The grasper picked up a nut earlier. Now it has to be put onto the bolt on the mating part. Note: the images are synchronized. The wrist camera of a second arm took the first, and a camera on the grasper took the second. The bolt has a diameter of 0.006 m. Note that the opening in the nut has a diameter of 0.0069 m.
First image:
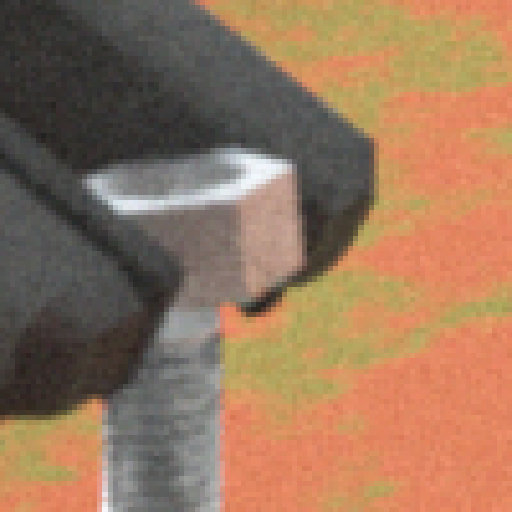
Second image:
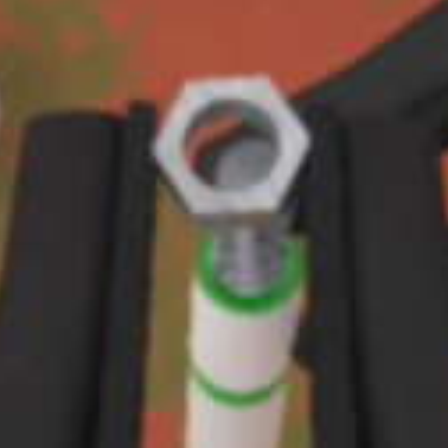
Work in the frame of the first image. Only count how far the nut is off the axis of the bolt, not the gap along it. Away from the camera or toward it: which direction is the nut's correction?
Toward the camera.

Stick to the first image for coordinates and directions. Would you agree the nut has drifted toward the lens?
No

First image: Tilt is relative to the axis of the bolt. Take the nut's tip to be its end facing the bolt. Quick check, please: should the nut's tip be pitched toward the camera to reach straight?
No

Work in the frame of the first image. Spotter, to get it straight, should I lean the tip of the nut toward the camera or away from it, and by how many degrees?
Away from the camera, 7°

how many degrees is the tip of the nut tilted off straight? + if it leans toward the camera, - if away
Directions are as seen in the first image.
+7°

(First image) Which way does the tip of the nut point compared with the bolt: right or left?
Right

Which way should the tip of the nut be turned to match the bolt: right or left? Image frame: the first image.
Left

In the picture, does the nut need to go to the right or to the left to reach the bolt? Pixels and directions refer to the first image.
It needs to go to the left.

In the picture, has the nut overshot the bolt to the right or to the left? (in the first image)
It has overshot to the right.

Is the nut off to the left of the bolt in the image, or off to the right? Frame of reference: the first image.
It's off to the right.
